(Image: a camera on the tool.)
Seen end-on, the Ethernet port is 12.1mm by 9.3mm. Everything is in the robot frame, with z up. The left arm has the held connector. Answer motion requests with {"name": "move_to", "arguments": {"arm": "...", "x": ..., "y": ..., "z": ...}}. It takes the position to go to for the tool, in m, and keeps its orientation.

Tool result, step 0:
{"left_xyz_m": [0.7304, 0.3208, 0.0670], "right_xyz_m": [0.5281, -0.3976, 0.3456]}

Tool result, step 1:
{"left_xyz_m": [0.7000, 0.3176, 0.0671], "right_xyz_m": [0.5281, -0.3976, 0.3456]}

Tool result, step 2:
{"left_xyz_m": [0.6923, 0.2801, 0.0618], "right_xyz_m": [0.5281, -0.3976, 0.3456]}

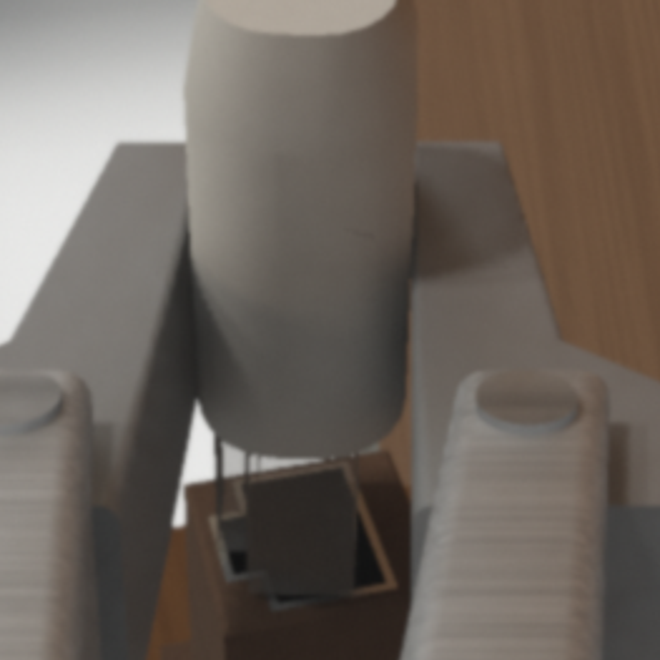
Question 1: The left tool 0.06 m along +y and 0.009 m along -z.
{"name": "move_to", "arguments": {"arm": "left", "x": 0.6923, "y": 0.3401, "z": 0.0528}}
